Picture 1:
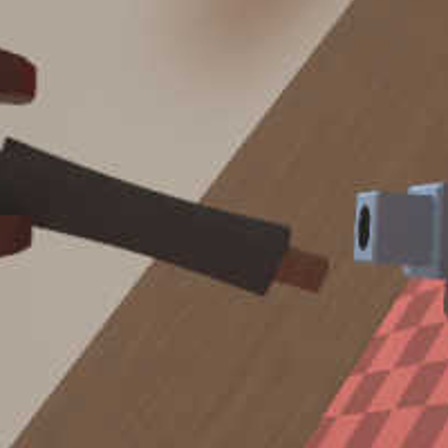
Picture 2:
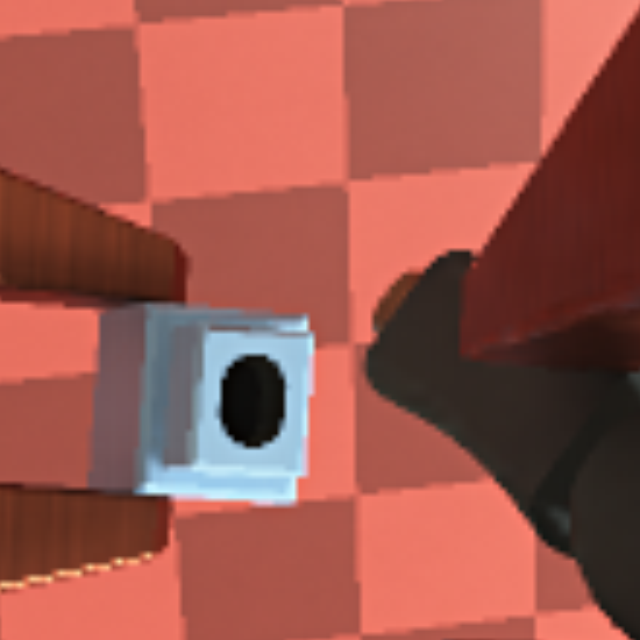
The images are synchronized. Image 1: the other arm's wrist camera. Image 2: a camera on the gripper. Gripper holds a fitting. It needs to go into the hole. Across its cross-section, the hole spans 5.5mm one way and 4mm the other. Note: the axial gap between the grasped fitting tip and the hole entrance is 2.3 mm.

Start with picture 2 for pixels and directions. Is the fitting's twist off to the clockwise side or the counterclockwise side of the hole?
clockwise

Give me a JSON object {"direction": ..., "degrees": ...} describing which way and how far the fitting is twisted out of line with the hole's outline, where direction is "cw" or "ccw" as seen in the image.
{"direction": "cw", "degrees": 30}

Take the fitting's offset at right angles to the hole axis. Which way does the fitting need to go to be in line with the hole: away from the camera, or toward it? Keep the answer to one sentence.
It needs to go toward the camera.

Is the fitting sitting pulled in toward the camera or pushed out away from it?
Pushed out away from the camera, 9.3 mm.

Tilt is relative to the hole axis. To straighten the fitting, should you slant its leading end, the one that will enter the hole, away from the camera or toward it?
toward

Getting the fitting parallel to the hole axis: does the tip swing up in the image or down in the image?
Down

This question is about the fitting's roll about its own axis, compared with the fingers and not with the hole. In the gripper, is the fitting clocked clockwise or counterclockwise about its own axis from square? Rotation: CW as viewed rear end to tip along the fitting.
Clockwise
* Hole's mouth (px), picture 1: (364, 227)
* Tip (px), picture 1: (321, 275)
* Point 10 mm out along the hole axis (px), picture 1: (284, 222)
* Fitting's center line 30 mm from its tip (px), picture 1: (87, 204)
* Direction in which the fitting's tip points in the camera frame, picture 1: [0.87, 0.28, 0.40]
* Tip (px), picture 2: (405, 308)
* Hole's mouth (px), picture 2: (252, 400)
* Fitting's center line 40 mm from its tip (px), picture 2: (609, 461)
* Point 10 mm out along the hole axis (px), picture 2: (295, 397)
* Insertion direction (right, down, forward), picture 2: [-0.28, -0.04, 0.96]
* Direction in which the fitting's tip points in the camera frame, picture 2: [-0.24, -0.26, 0.94]
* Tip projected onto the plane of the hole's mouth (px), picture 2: (394, 310)
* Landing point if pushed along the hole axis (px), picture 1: (338, 276)

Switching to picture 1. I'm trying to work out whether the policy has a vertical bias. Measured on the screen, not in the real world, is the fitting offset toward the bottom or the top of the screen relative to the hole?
Bottom

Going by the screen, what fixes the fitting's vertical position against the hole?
Bring it higher
